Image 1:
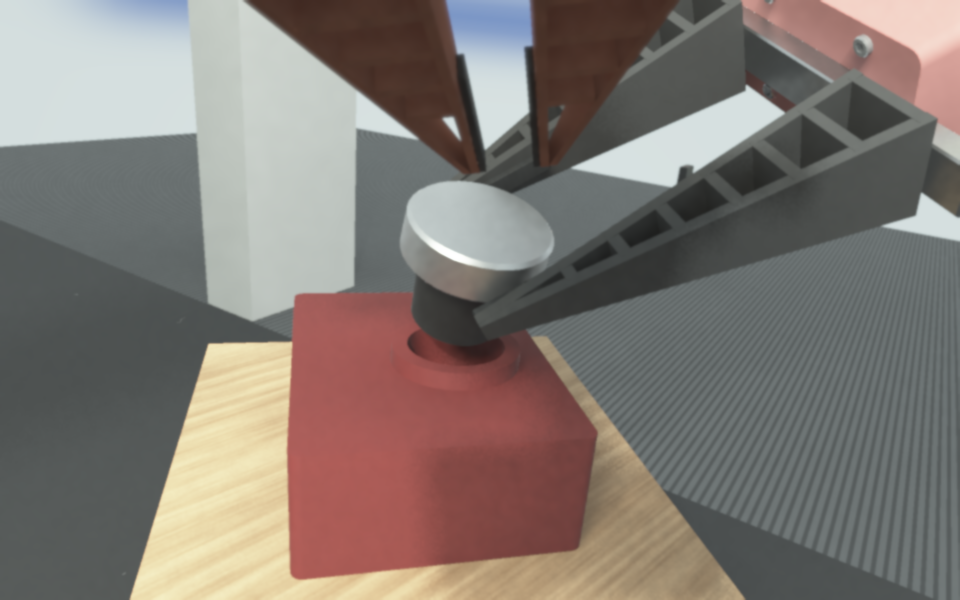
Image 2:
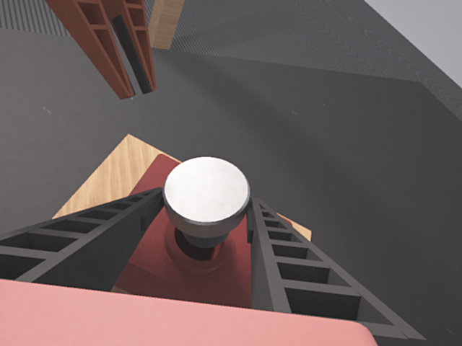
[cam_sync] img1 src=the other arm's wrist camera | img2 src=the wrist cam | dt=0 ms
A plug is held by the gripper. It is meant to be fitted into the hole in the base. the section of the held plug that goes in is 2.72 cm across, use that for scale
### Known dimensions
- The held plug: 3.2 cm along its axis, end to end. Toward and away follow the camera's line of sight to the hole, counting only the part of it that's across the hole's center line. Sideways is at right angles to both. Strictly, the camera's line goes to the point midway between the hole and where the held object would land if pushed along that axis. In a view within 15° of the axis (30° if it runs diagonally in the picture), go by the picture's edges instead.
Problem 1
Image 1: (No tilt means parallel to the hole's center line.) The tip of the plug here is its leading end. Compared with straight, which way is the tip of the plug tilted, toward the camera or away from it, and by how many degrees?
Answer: Away from the camera, 18°
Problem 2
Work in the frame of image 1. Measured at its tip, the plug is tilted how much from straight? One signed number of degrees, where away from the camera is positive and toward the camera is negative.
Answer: +18°
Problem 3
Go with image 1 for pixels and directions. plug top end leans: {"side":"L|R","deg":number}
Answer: {"side":"R","deg":9}
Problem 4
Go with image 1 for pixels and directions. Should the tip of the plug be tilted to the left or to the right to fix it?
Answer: The tip should be tilted to the right.
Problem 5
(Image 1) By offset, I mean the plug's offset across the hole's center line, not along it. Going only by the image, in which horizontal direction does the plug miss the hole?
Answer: Leftward
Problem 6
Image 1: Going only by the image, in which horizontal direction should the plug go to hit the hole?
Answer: Rightward
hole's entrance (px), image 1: [456, 343]
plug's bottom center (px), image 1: [455, 314]
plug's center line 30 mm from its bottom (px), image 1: [480, 226]
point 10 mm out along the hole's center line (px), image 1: [458, 311]
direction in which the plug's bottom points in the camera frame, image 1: [-0.25, 0.75, 0.61]
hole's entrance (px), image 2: [200, 235]
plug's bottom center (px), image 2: [206, 226]
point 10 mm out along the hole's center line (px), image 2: [206, 226]
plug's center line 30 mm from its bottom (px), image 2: [206, 189]
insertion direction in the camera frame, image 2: [-0.40, 0.60, 0.69]
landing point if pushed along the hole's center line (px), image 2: [200, 234]
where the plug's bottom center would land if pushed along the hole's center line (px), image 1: [453, 344]
